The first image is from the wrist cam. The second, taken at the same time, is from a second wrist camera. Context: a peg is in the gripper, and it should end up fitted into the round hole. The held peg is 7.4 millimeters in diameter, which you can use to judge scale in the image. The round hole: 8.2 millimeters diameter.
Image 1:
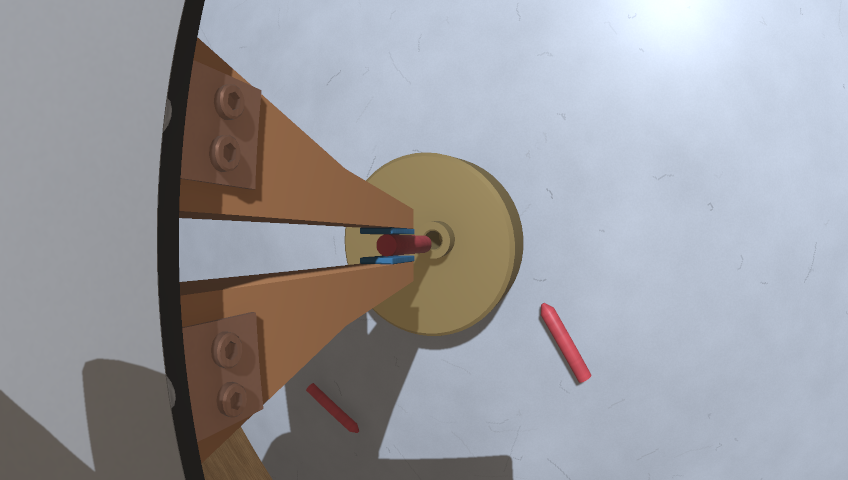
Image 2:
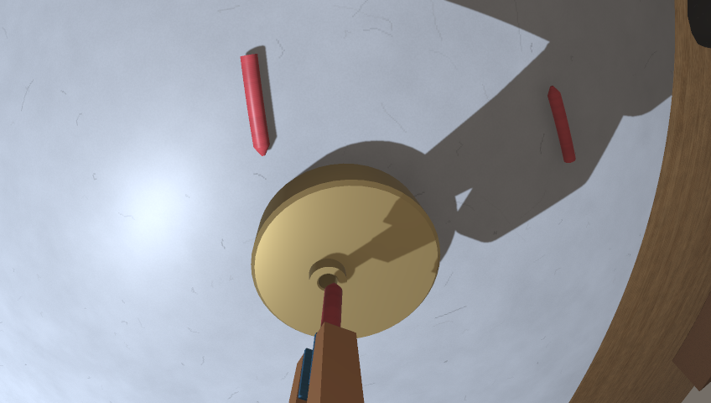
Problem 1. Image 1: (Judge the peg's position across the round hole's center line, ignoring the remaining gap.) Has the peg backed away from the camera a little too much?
Yes

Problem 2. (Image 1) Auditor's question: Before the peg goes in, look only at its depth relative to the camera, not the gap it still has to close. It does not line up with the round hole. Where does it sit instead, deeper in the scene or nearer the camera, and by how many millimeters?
Deeper in the scene, 2.2 mm

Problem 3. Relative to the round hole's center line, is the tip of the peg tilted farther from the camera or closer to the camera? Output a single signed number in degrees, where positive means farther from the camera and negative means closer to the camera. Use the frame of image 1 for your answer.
6

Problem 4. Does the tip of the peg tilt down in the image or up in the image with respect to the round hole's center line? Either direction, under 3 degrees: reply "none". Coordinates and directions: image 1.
down

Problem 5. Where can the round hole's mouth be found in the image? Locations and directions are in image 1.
(432, 240)

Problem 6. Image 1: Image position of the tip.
(426, 244)

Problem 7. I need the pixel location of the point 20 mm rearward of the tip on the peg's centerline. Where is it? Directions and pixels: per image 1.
(410, 244)

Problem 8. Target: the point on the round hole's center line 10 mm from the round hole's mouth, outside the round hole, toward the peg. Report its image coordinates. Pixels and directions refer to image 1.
(423, 242)

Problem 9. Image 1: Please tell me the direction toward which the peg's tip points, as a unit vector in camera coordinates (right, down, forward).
[0.31, 0.00, 0.95]

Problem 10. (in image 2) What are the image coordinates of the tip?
(334, 284)

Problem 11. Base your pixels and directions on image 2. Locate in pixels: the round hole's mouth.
(328, 282)

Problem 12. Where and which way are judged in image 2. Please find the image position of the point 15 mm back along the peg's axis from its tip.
(332, 308)

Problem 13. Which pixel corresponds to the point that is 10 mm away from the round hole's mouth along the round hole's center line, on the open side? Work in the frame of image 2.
(329, 296)

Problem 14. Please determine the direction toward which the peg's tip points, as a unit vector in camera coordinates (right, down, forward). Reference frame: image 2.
[0.00, -0.43, 0.90]

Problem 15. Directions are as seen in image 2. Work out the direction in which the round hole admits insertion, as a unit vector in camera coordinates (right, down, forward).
[-0.12, -0.39, 0.91]

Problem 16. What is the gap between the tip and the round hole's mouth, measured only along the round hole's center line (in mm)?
2.2

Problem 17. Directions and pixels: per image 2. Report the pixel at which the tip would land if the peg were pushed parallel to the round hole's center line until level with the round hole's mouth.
(333, 281)

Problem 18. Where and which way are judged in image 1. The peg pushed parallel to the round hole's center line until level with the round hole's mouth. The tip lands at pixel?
(428, 243)
